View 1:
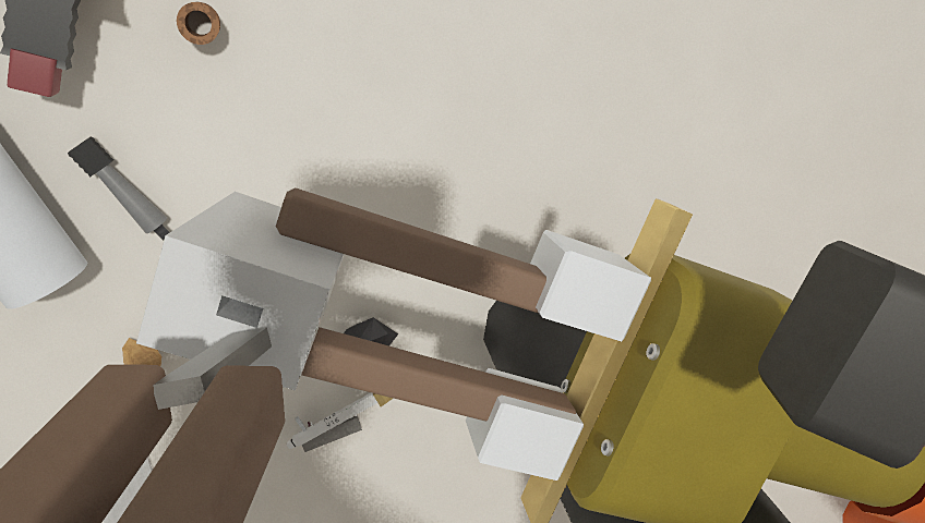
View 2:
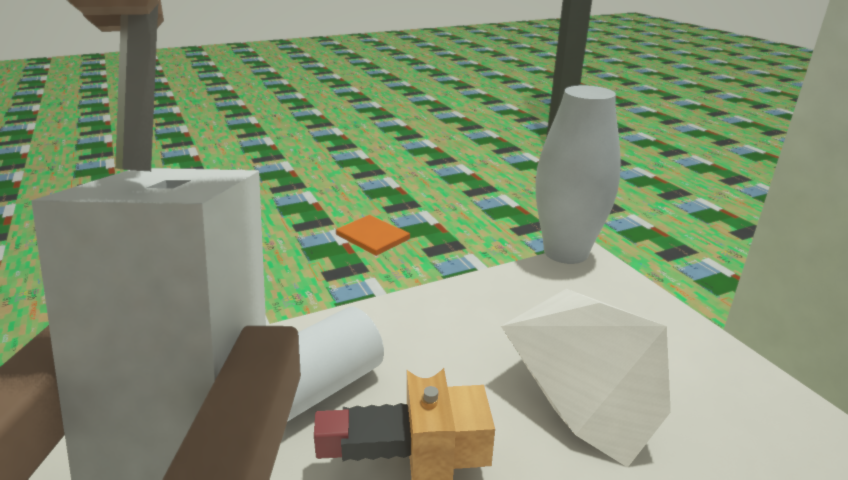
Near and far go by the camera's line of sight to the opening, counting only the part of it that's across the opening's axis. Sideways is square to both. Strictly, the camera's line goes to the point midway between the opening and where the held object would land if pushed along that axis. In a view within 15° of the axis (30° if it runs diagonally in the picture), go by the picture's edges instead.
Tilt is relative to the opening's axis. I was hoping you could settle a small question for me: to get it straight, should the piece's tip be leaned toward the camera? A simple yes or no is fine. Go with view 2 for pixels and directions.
No
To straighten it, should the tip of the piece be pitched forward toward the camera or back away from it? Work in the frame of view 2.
The tip should be pitched back away from the camera.
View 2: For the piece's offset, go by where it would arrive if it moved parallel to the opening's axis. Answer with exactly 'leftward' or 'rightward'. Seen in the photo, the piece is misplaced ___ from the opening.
leftward
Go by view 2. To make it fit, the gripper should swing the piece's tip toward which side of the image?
Right
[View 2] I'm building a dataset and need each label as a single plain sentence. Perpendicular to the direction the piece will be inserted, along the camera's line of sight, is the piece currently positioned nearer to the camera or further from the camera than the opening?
It is positioned nearer to the camera.
